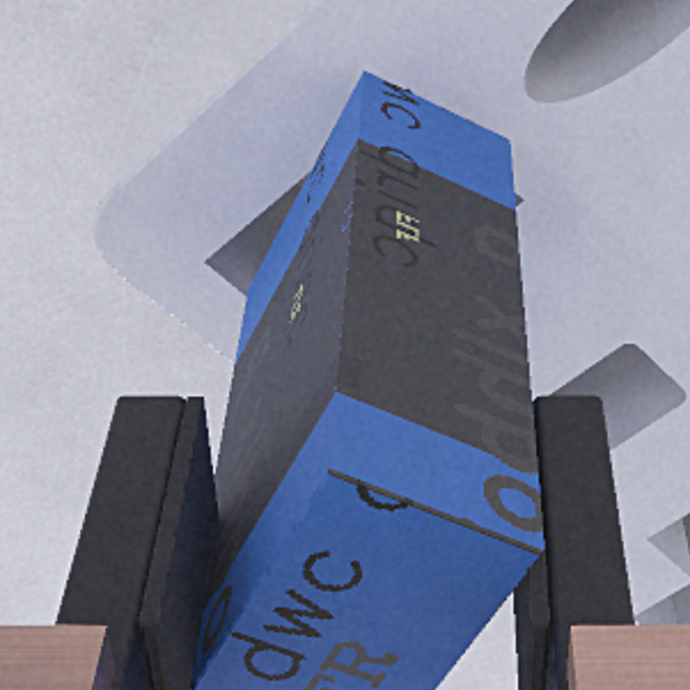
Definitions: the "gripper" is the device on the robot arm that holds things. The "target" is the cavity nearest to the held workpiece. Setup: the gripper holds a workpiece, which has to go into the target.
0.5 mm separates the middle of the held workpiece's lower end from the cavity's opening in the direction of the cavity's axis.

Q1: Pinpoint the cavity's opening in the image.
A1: (361, 231)

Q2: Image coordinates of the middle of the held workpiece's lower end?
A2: (374, 216)

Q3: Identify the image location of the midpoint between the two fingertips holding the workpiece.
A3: (362, 461)

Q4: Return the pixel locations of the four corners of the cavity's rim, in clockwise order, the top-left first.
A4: (203, 262), (408, 87), (524, 200), (320, 357)

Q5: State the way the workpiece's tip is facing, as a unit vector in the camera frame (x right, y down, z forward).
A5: [0.00, -0.62, 0.78]

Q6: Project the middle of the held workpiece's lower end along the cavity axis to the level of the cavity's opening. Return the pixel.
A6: (374, 214)

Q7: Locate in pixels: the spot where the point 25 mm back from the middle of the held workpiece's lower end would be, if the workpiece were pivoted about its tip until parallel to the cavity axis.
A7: (368, 323)

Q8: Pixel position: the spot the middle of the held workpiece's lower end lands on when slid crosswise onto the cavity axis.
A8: (361, 233)

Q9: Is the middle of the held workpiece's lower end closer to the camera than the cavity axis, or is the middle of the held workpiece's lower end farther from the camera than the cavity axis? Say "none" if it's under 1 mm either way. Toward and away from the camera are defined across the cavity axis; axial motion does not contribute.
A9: Closer

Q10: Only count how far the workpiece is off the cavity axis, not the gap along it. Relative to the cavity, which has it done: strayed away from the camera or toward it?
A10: toward

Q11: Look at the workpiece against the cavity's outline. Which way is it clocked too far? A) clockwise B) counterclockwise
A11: B

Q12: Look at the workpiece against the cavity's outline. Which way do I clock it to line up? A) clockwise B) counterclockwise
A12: A

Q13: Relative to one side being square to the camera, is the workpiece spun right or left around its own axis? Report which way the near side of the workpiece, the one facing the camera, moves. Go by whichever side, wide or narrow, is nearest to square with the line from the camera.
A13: Right

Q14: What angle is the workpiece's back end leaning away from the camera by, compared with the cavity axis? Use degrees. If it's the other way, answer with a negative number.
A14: -1.0

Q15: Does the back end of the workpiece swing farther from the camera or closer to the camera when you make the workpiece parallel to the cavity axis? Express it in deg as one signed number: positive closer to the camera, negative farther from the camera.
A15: -1.0

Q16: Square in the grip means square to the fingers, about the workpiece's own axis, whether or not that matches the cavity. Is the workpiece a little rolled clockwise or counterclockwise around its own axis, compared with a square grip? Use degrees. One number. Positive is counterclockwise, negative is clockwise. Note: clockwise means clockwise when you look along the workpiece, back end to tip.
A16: -27.5
